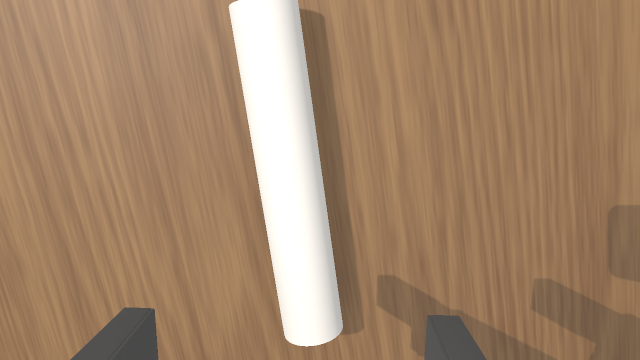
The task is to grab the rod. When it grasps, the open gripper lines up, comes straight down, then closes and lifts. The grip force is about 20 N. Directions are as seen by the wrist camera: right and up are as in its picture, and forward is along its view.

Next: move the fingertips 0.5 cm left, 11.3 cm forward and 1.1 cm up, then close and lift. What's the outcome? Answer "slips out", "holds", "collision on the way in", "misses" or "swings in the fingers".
holds

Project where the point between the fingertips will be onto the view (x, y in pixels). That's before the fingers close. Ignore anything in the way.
(295, 237)

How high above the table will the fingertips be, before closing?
0.9 cm

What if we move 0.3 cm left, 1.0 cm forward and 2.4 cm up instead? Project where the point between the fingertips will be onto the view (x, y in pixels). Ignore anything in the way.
(282, 239)
